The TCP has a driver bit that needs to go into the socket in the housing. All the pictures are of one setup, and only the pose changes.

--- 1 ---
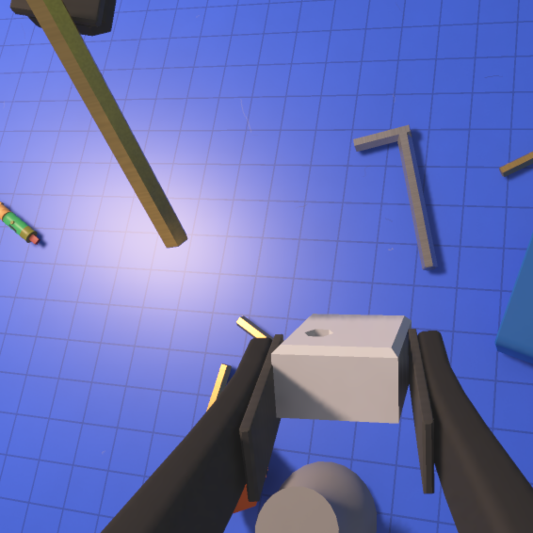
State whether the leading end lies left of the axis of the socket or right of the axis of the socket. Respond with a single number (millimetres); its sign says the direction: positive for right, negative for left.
-31
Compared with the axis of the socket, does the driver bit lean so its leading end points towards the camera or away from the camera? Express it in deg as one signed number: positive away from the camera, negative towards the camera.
25

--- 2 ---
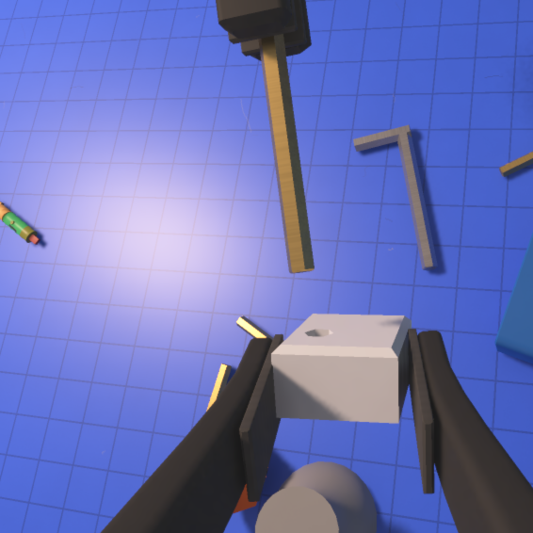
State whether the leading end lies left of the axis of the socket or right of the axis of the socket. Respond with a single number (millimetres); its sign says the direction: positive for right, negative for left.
-3
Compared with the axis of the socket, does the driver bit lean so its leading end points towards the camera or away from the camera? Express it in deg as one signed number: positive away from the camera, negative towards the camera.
-13

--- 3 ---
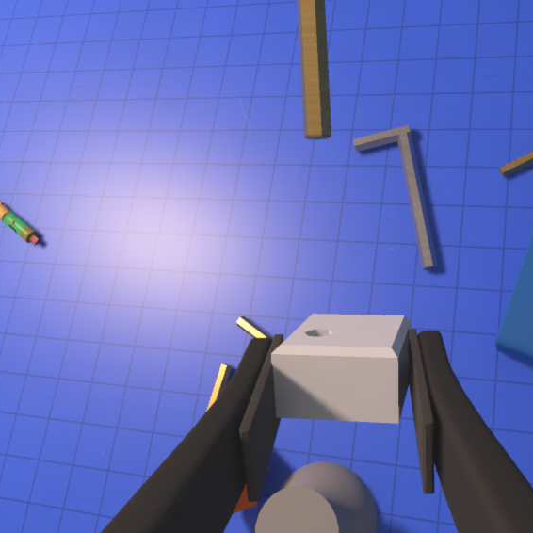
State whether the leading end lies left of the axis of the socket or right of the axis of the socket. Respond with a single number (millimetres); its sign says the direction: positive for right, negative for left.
1
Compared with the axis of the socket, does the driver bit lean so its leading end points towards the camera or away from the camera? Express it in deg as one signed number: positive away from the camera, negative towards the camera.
-5

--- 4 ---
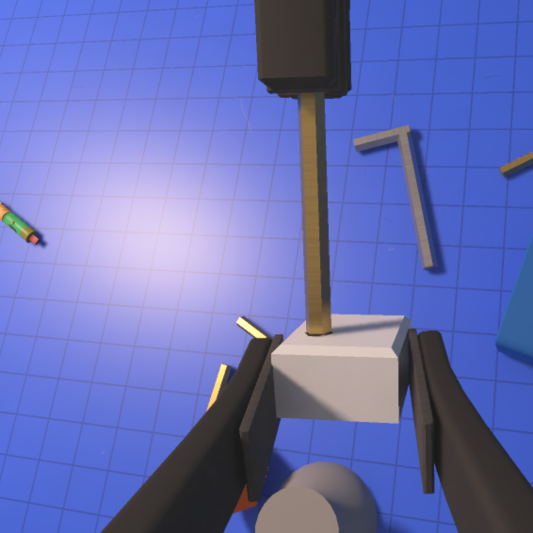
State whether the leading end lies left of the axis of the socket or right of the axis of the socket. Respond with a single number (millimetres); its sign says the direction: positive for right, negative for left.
0
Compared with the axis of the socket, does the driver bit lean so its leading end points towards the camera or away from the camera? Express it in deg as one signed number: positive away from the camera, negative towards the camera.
0

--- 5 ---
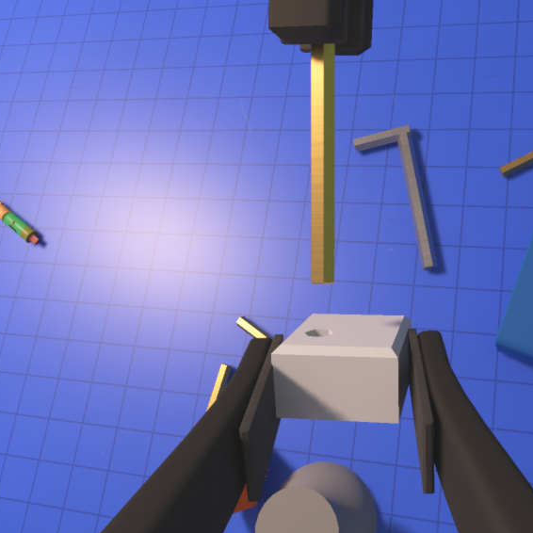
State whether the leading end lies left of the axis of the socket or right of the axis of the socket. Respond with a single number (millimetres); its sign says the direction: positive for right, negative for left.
1
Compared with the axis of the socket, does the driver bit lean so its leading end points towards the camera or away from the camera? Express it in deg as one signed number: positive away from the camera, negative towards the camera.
-7
